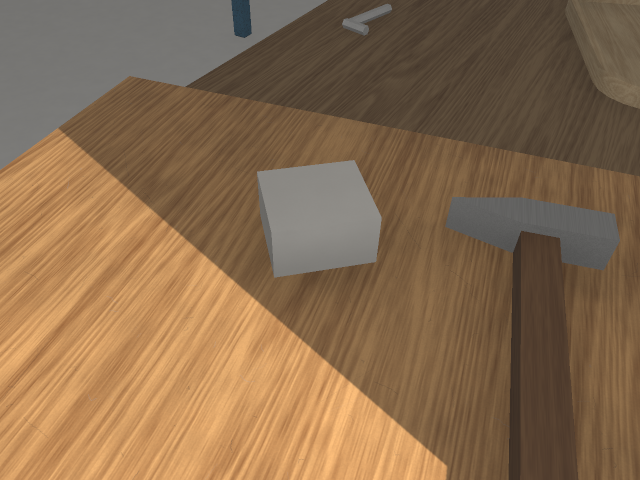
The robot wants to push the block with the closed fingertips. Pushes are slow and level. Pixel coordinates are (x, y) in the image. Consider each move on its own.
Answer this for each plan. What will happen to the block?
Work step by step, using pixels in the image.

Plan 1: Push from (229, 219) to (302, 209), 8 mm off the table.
Center of mass: (315, 216)
Looking along the push, its line passes 16 mm left of the center of mass.
Pushing on the left turns it clockwise.
Answer: It slides, and turns clockwise by about 35° (seen from above).

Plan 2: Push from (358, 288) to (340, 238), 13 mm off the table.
Center of mass: (315, 216)
Looking along the push, its line passes 9 mm right of the center of mass.
Pushing on the right turns it counterclockwise.
Answer: It slides, and turns counterclockwise by about 15° (seen from above).
